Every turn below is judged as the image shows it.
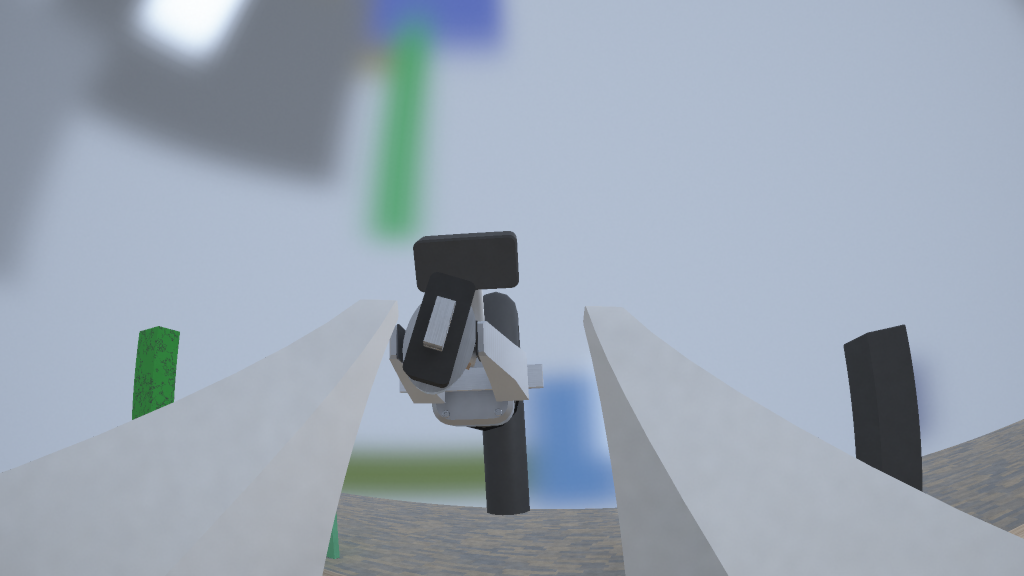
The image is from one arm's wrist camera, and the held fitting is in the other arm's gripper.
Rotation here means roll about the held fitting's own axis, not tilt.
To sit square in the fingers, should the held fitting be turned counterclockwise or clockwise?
counterclockwise
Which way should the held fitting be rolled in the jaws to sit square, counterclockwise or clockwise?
counterclockwise
